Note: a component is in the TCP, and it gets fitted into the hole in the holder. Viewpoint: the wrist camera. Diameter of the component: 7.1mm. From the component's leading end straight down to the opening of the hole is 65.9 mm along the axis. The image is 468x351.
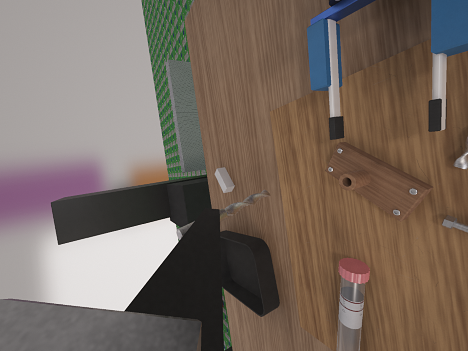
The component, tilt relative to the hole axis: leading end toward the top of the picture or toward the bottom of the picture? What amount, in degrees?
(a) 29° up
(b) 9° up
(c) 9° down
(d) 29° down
b
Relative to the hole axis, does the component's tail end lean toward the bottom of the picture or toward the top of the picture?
Down
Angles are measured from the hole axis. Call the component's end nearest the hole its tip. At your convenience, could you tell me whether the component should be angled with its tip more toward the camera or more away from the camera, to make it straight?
Toward
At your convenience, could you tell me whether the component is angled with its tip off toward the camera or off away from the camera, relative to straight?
Away
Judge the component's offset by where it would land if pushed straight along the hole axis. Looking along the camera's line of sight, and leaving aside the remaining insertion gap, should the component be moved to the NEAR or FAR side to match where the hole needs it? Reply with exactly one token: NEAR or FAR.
NEAR
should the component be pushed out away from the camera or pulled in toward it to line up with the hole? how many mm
pulled in toward the camera, 19 mm
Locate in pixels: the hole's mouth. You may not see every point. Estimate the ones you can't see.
[346, 182]
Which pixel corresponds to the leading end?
[267, 192]
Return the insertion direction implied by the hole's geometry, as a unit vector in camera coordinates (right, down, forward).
[0.86, -0.14, 0.49]
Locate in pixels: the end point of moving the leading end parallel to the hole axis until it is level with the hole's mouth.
[324, 178]
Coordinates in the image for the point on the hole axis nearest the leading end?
[287, 198]
